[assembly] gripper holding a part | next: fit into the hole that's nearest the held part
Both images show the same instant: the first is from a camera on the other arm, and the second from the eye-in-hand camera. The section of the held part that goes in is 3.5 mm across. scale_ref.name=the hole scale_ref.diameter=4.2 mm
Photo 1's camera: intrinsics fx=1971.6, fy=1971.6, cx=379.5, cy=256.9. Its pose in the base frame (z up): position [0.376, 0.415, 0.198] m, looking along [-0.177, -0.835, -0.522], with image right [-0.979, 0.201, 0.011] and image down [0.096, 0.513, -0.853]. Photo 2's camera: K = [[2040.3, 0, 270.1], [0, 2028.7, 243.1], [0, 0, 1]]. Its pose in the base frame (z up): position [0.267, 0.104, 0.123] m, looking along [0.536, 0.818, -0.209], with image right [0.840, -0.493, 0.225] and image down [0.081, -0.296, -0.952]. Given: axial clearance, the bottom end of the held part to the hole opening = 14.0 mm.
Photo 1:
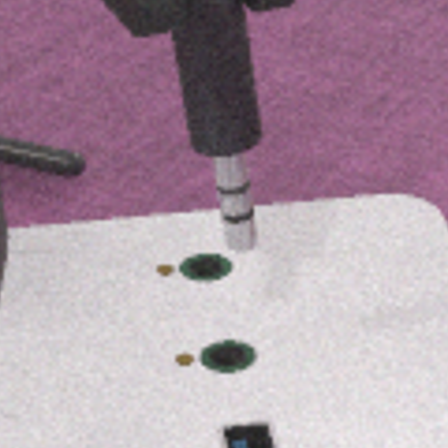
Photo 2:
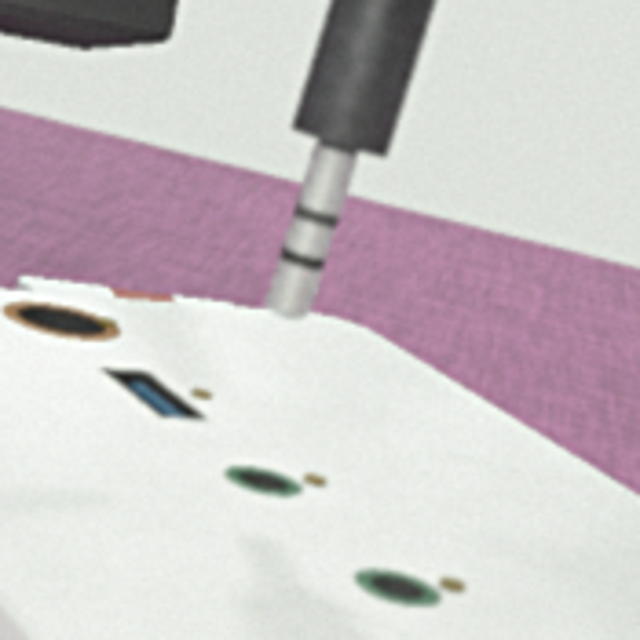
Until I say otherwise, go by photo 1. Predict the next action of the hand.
Swing the part's upper end 6° right and 3° away from the camera, pivoting on its tip. Move the part 2.0 mm left and 0.9 mm toward the camera. Then push it straight in.
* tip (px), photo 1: [242, 245]
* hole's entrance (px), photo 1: [228, 356]
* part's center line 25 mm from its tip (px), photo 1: [212, 46]
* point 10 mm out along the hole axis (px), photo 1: [225, 281]
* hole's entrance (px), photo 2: [263, 481]
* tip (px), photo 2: [284, 315]
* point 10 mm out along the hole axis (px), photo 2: [291, 363]
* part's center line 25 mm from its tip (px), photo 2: [382, 4]
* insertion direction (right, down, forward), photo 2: [-0.22, 0.95, 0.21]
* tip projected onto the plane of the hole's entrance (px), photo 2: [244, 483]
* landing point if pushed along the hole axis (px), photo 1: [245, 351]
